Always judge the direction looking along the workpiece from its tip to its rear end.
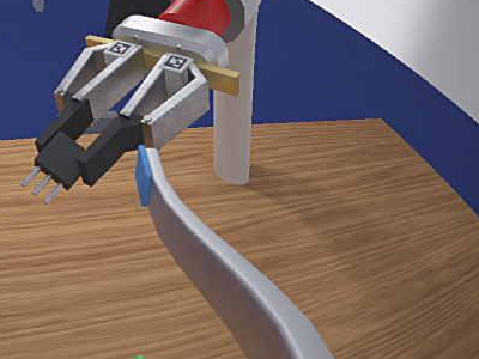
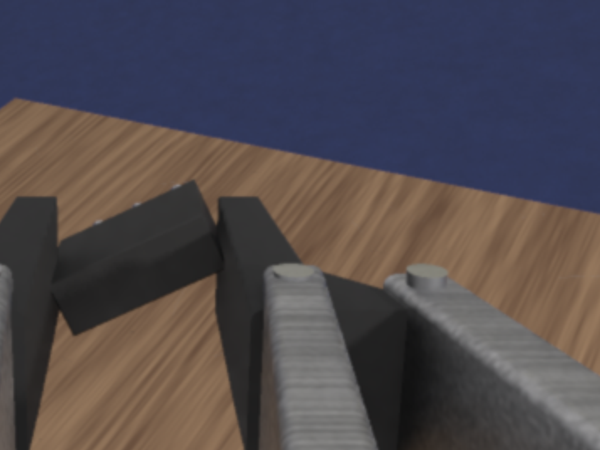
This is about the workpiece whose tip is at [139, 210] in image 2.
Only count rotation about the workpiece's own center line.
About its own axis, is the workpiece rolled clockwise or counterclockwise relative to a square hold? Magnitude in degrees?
Clockwise, 26 deg
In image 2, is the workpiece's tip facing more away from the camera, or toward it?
Away
